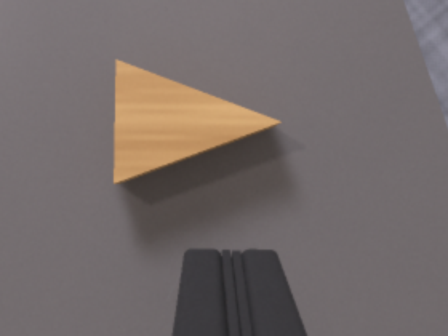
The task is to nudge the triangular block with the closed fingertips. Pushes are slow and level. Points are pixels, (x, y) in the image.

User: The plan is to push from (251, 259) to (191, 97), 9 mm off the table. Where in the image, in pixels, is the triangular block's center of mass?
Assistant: (170, 123)

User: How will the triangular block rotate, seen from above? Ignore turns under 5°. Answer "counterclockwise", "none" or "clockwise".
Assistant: counterclockwise
